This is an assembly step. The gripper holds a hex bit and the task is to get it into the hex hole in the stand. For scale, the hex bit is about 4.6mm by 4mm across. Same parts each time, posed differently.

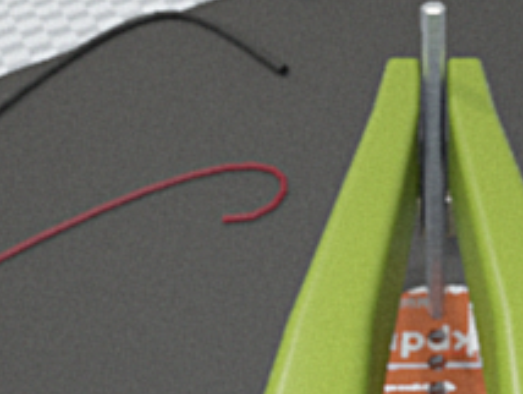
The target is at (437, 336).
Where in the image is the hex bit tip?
(436, 312)

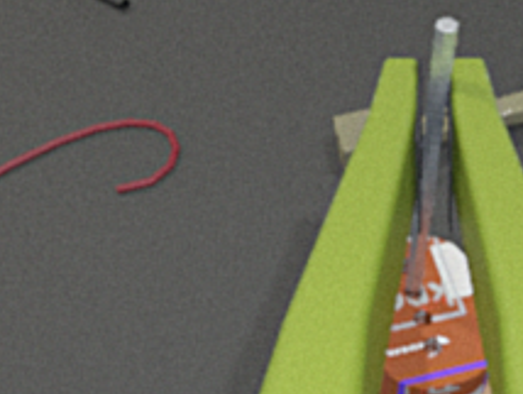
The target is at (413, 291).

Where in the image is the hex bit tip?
(413, 285)

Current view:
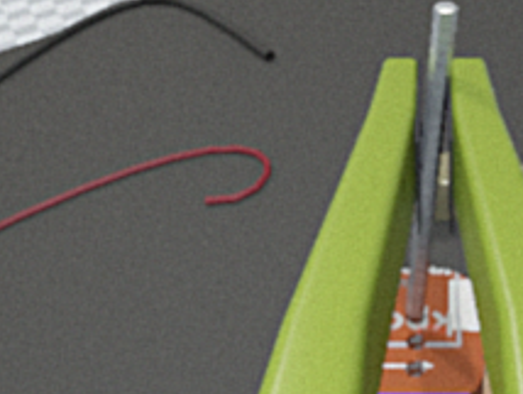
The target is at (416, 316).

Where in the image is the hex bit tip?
(414, 312)

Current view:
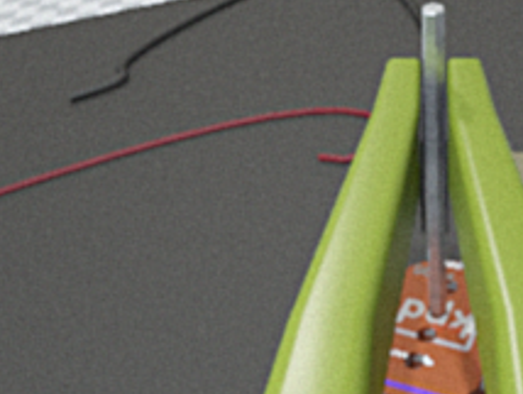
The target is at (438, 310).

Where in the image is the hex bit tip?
(438, 309)

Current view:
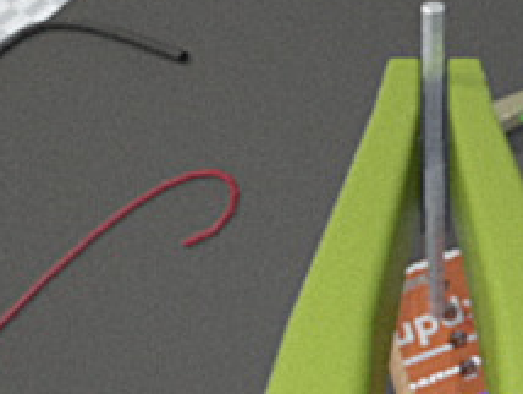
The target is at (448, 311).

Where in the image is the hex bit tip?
(436, 312)
